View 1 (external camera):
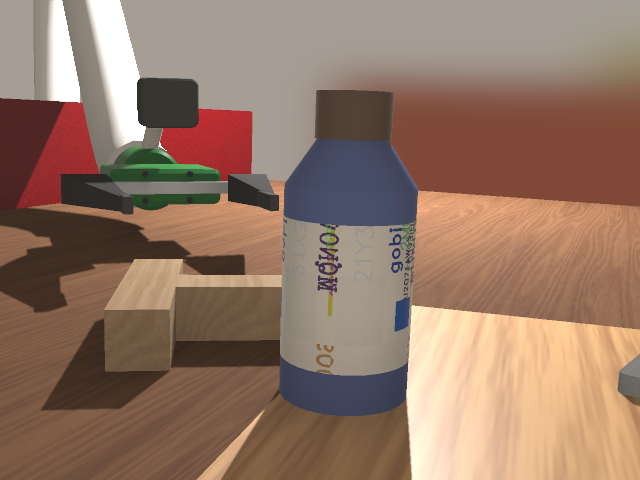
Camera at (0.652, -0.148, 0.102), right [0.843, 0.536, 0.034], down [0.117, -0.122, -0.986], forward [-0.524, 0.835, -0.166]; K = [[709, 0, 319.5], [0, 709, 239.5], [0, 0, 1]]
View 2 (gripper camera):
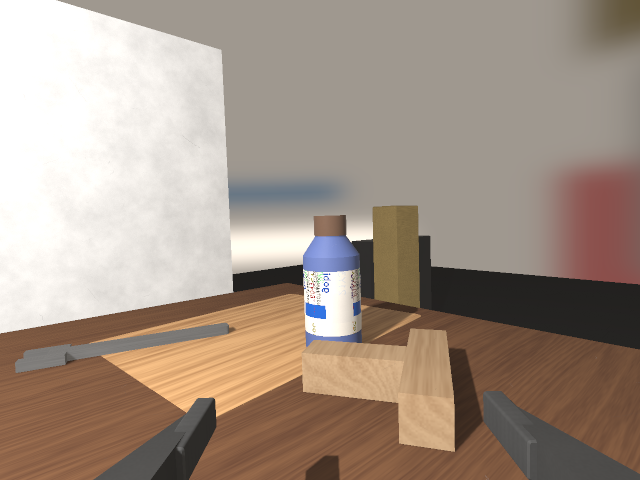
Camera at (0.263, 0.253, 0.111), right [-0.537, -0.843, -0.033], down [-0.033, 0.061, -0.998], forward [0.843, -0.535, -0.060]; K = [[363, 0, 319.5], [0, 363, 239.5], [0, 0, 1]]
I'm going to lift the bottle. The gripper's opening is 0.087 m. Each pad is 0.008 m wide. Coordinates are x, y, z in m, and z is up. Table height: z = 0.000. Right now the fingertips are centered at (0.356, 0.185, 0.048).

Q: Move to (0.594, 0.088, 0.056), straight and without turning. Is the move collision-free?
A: No.
